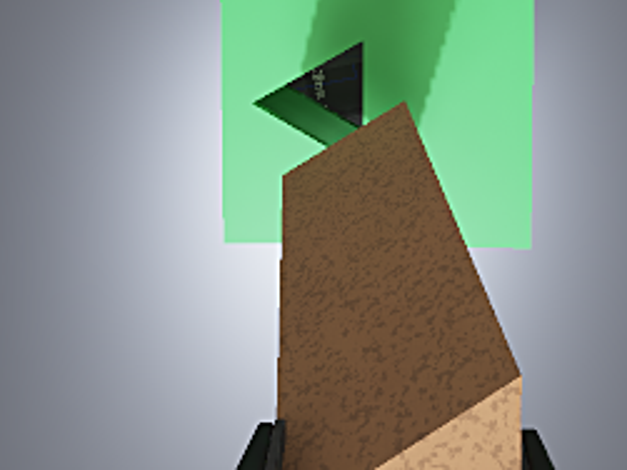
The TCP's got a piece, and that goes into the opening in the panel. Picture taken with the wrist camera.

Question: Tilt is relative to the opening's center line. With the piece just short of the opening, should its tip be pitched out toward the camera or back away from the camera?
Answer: Out toward the camera
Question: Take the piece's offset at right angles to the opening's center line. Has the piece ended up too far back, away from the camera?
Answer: Yes
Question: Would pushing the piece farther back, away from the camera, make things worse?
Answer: Yes
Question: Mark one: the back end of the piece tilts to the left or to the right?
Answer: right
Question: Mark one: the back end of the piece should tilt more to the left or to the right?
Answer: left
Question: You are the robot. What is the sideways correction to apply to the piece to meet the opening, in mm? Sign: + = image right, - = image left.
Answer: -15 mm
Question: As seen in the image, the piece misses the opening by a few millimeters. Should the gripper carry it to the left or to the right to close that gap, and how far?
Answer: To the left, 15 mm
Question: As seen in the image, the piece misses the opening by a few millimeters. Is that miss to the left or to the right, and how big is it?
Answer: To the right, 15 mm
